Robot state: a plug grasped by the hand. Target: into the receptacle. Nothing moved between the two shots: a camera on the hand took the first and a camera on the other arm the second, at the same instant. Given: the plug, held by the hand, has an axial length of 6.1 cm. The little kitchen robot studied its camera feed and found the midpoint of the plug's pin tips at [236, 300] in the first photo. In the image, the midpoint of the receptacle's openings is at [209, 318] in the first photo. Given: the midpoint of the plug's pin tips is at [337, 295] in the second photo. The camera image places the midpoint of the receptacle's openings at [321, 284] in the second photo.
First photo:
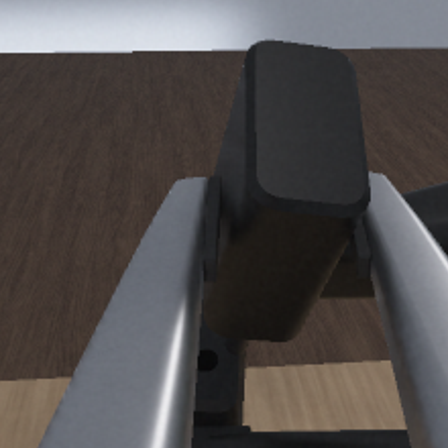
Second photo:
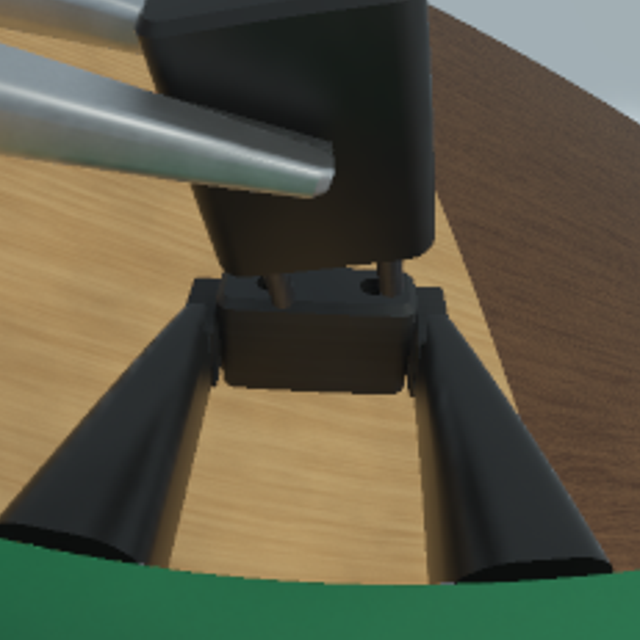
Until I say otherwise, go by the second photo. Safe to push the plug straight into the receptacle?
No. Tilt the plug's tail end 8.4° to the right and 13.1° further from the camera, pivoting on its tip. Roll it 3.0° clockwise, as seen from its tail end. Shift the plug 2.9 mm to the left and 5.4 mm further from the camera. Then push it straight in.
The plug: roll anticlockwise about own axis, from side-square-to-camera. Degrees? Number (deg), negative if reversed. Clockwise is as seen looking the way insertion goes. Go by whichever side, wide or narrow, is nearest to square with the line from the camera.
-5.4
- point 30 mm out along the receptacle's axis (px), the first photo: [199, 219]
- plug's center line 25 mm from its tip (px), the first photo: [260, 237]
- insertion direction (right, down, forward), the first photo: [0.03, 0.79, 0.61]
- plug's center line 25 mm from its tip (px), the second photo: [318, 193]
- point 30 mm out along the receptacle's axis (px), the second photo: [326, 137]
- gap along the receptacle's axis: 2.1 mm
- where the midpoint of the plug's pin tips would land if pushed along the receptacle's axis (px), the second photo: [336, 304]
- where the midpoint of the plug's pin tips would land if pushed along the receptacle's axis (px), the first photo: [236, 306]
